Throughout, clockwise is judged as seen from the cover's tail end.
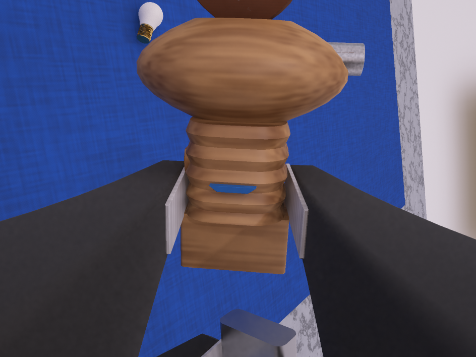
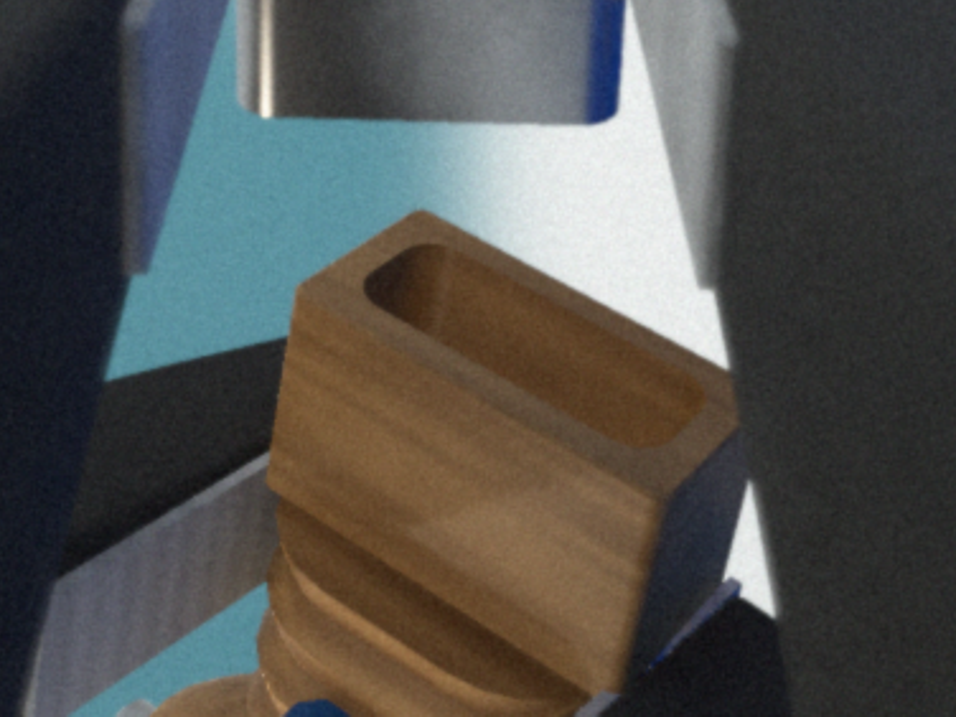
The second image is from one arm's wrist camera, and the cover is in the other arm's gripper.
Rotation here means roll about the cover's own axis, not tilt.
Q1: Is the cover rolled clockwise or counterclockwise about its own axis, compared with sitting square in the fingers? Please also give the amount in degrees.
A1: clockwise, 4.6 degrees
